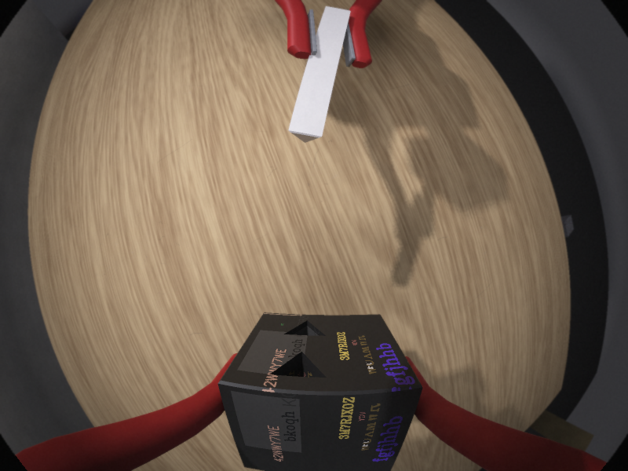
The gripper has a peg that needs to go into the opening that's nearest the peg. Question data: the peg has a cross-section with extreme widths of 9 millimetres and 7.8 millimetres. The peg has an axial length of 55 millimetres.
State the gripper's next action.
Swing the peg's back end 11 deg left, pivoting on its tip. Twist it 4 deg clockwise, as seen from its back end. Move the peg 3 mm closer to the camera. Then push it straight in.
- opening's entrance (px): [305, 329]
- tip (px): [304, 137]
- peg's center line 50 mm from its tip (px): [335, 20]
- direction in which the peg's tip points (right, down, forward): [-0.20, 0.98, 0.07]
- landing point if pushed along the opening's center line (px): [303, 324]
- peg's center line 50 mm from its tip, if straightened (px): [307, 18]
